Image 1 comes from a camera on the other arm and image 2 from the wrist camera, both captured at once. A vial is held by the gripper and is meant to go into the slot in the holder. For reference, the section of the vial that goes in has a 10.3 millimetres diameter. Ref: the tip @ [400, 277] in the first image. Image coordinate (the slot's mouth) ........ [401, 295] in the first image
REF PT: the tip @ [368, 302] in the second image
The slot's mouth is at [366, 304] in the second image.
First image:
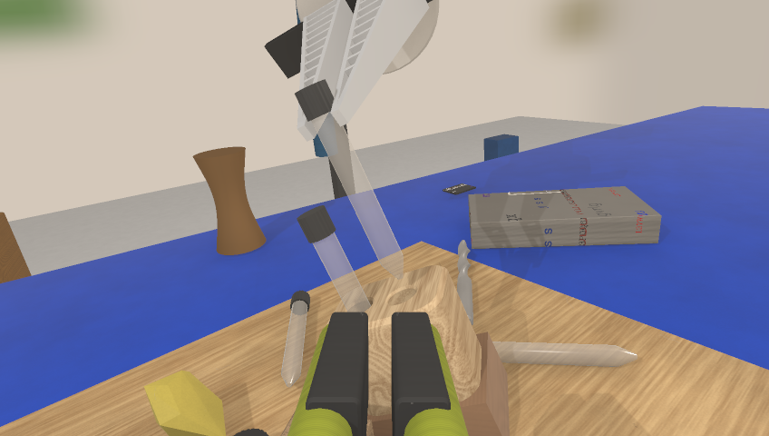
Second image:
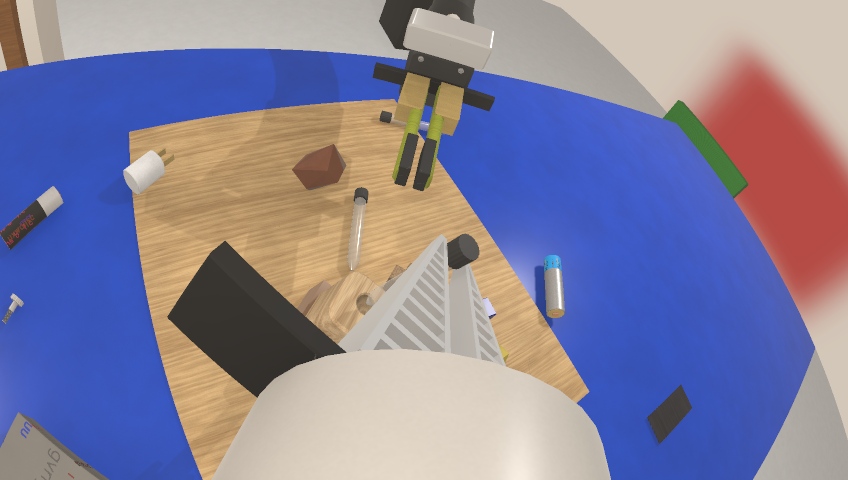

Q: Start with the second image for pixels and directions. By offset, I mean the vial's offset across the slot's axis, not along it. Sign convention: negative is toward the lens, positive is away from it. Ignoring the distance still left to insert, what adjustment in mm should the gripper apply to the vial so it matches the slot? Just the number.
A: 3
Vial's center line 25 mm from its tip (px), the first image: [376, 227]
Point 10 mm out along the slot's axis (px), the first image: [391, 275]
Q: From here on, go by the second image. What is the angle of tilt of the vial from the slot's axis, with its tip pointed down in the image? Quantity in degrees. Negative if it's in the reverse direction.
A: 1
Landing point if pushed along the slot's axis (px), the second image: [362, 305]
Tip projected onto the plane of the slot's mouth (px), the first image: [406, 290]
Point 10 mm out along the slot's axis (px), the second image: [375, 300]
